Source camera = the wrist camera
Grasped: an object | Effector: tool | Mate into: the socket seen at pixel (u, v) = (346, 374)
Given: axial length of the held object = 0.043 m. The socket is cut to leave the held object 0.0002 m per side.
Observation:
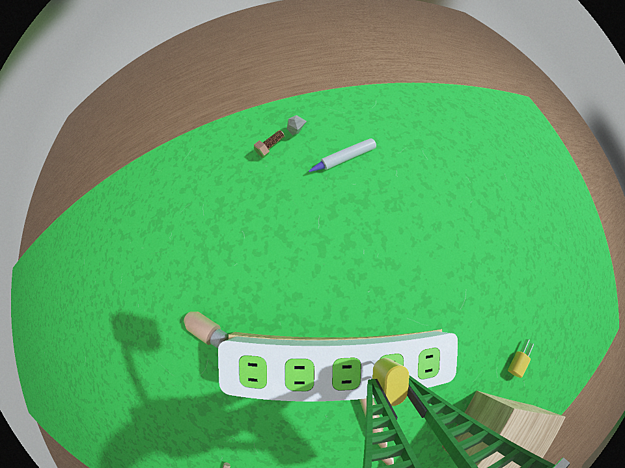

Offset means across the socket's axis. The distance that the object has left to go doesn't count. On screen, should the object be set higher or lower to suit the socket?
lower

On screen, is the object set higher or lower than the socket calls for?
higher

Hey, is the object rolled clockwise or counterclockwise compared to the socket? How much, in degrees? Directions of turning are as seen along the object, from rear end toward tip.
0°

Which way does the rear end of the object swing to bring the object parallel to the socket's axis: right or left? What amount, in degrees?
Left, 1°
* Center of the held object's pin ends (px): (374, 369)
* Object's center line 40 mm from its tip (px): (395, 385)
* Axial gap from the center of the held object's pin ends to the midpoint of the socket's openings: 2 mm
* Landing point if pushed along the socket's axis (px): (373, 368)
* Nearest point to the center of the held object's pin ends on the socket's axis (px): (347, 375)
